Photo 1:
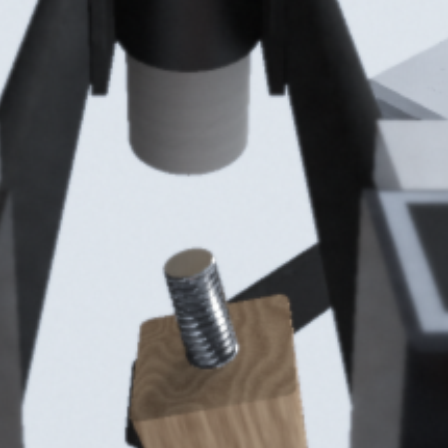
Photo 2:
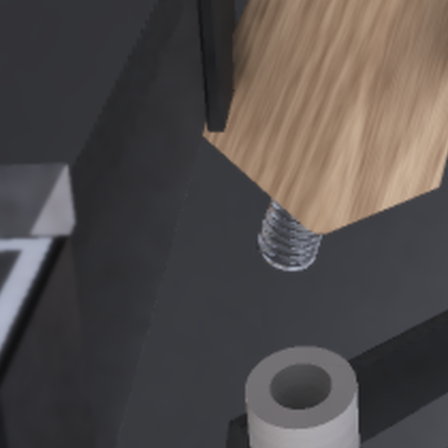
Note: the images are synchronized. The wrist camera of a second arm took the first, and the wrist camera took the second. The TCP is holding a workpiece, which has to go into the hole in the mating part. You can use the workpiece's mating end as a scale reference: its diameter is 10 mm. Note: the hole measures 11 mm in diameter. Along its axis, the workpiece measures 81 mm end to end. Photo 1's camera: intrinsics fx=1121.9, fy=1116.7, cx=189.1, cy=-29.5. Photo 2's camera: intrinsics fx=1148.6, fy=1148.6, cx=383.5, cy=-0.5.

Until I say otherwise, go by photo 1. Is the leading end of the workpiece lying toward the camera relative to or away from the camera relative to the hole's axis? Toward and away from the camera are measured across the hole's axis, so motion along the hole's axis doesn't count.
Away
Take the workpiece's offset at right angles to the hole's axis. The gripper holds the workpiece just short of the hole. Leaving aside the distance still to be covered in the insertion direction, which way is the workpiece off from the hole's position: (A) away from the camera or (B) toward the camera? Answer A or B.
A
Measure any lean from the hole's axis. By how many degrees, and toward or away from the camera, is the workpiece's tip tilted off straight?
13.5 degrees, away from the camera.
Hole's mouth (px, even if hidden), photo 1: (188, 135)
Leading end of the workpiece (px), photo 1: (188, 262)
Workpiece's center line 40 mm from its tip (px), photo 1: (236, 441)
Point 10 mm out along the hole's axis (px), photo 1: (188, 181)
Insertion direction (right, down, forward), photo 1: [0.00, -0.86, -0.51]
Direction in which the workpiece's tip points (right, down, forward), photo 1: [-0.23, -0.93, -0.29]
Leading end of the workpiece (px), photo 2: (284, 251)
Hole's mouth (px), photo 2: (301, 386)
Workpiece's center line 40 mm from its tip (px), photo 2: (355, 45)
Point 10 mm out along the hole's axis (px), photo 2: (297, 342)
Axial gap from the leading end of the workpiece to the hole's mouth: 30 mm
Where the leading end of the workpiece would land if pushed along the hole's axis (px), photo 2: (295, 390)
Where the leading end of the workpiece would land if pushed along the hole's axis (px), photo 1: (188, 130)
